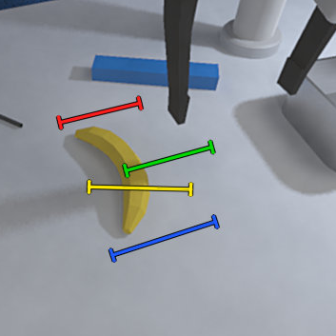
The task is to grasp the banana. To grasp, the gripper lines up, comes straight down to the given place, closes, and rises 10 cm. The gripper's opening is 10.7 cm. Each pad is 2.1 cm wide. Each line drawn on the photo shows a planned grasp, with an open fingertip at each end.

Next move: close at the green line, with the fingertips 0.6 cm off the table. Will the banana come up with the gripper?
No
